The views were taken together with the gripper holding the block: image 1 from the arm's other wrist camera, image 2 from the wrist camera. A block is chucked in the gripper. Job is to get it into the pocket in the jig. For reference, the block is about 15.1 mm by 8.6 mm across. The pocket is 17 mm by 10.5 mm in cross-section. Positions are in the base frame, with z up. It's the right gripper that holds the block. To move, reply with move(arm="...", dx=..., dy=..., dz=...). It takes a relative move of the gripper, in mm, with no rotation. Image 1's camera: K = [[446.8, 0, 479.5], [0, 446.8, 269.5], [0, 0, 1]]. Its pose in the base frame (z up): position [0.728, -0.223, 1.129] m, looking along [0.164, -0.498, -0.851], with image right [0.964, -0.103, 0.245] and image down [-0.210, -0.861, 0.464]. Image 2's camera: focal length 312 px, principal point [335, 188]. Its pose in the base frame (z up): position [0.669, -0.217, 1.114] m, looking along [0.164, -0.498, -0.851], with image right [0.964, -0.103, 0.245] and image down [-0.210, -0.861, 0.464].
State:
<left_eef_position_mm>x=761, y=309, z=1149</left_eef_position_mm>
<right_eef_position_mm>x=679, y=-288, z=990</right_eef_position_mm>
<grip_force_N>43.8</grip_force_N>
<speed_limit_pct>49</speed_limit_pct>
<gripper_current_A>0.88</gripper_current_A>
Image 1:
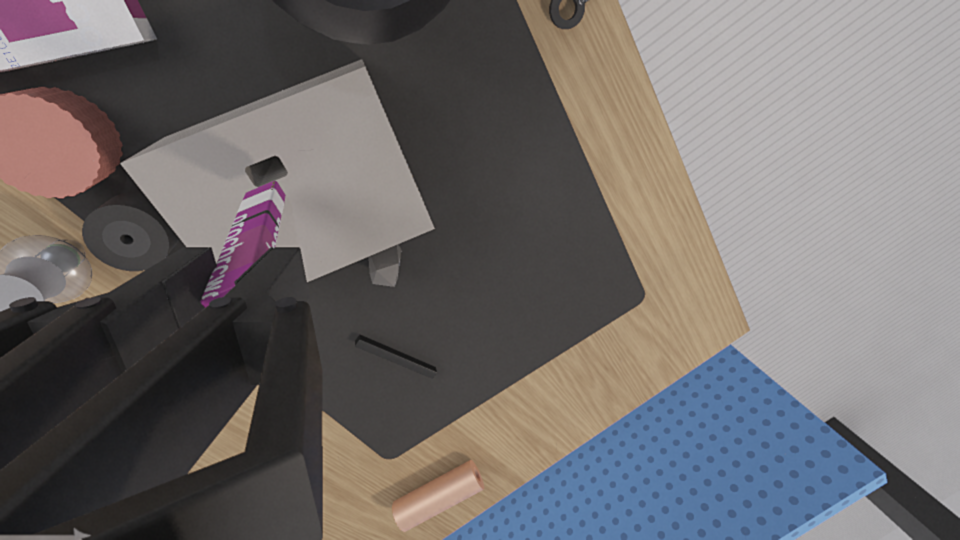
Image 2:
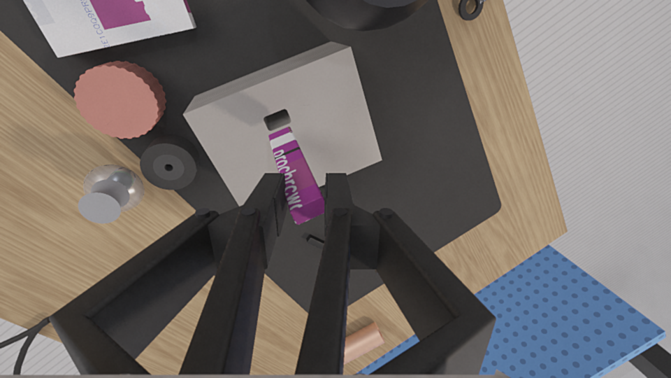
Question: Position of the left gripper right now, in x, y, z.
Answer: x=761, y=309, z=1149

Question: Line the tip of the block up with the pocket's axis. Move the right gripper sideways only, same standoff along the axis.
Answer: move(arm="right", dx=0, dy=6, dz=0)
